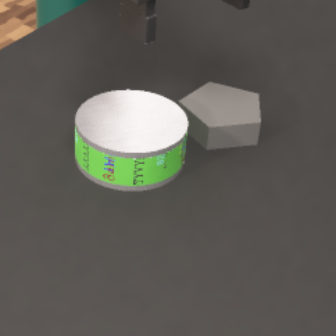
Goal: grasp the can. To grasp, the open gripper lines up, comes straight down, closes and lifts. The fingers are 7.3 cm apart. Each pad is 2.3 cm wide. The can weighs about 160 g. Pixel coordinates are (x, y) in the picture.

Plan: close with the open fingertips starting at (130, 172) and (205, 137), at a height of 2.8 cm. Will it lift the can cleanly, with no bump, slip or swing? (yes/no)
no
